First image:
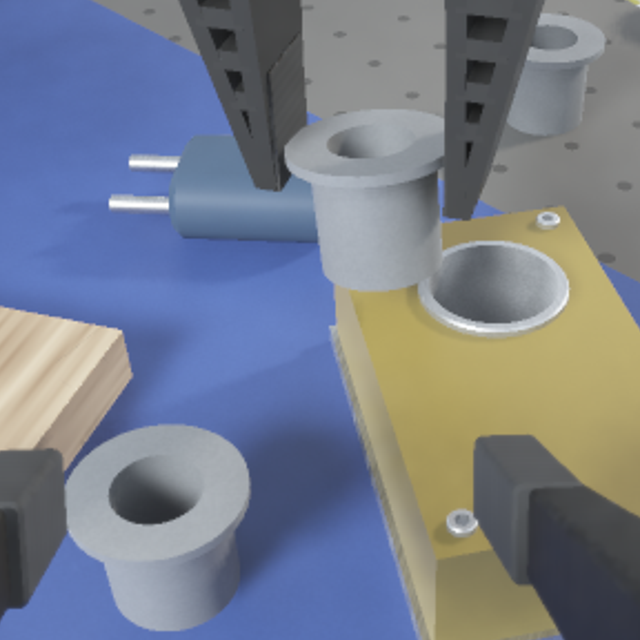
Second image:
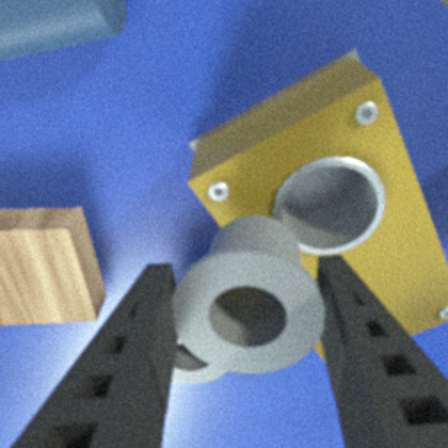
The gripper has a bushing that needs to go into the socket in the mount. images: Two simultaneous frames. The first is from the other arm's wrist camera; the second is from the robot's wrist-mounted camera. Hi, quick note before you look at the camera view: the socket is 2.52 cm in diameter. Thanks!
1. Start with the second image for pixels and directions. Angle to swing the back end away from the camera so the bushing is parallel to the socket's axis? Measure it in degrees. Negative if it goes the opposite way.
8
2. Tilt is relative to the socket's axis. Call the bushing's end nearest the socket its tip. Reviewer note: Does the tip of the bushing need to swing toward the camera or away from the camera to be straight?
The tip needs to swing 8° toward the camera.
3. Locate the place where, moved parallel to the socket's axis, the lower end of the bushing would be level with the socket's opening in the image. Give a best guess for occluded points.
[254, 239]
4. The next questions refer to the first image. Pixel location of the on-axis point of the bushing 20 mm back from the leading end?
[372, 160]
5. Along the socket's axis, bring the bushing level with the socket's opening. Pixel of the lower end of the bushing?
[383, 291]
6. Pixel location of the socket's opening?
[493, 282]
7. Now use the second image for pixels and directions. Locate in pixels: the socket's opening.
[330, 210]
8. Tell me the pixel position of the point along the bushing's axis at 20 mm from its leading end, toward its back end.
[249, 306]
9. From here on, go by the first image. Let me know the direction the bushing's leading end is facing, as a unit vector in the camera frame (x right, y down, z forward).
[0.07, 0.82, 0.57]
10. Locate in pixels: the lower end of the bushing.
[382, 261]
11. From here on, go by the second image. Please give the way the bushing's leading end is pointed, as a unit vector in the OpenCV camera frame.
[0.02, -0.45, 0.89]
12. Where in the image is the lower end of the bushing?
[255, 255]
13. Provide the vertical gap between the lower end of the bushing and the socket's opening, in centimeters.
0.7 cm
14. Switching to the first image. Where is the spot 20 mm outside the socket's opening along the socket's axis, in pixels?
[498, 193]
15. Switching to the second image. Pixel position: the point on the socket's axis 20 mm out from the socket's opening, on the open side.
[348, 258]
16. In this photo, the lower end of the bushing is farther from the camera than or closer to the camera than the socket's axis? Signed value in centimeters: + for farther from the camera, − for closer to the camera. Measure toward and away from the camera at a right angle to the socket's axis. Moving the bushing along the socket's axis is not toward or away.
0.4
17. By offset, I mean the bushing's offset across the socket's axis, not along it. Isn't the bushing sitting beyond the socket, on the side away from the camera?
Yes
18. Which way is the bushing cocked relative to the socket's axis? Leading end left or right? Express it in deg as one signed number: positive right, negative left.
5
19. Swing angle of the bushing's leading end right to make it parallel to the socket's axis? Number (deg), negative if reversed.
-5
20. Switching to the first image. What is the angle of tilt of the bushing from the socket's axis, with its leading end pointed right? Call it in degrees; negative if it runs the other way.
4
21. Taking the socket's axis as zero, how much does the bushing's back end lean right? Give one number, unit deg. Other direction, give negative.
-4
